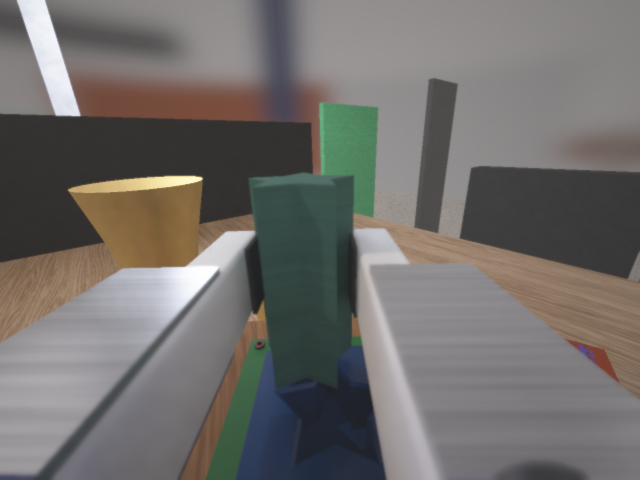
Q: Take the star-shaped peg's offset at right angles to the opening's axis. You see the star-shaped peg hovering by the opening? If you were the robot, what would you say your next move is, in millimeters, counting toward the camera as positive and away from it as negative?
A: +17.1 mm
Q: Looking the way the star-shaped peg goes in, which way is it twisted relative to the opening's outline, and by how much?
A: Clockwise, 2°
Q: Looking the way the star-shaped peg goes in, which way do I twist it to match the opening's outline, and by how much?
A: Counterclockwise, 2°
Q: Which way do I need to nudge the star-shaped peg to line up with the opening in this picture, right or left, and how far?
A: Right, 7.5 mm
